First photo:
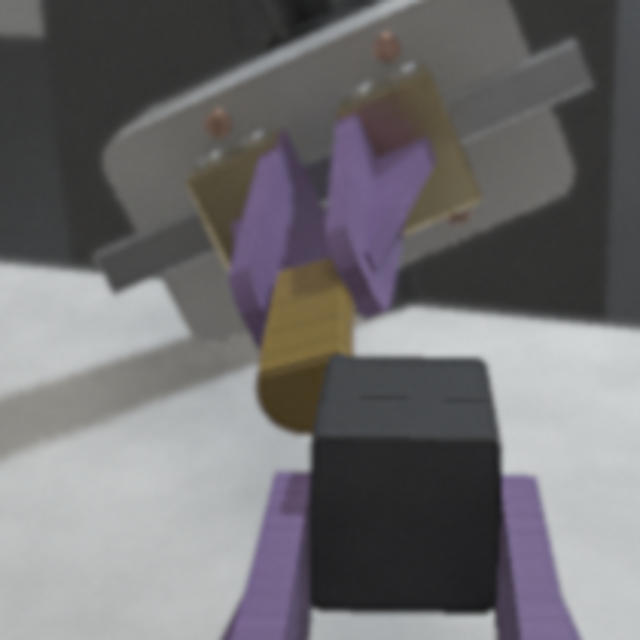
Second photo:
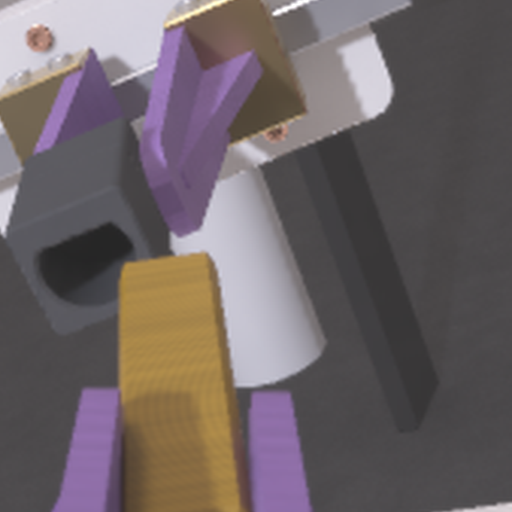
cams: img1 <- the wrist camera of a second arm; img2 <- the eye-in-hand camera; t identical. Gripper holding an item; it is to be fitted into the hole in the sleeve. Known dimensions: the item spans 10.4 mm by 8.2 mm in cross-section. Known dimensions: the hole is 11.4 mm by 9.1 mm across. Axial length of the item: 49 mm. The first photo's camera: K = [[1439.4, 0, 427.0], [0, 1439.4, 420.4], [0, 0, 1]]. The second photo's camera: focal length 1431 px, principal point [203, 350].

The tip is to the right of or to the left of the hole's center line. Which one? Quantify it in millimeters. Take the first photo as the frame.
10 mm left
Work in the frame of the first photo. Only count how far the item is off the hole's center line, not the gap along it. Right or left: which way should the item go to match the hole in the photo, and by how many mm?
Right, 10 mm
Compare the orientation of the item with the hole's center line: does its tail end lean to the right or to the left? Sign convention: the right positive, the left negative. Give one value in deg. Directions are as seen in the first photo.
-3
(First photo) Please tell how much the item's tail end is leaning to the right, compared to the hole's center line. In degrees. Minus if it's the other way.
-3
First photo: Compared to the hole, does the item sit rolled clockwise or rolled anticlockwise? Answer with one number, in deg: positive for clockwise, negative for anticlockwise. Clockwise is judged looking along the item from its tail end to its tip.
+16
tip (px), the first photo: [305, 390]
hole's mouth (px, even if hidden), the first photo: [406, 431]
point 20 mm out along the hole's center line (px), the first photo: [407, 372]
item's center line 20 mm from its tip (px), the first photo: [309, 339]
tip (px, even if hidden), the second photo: [169, 280]
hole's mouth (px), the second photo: [87, 264]
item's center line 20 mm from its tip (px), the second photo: [175, 368]
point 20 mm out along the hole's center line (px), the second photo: [75, 345]
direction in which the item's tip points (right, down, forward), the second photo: [-0.05, -0.45, 0.89]
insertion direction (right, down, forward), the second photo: [-0.01, -0.47, 0.88]
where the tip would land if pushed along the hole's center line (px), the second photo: [170, 231]
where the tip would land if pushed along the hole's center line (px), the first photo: [295, 430]
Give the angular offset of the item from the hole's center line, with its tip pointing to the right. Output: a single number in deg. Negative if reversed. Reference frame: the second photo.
-2
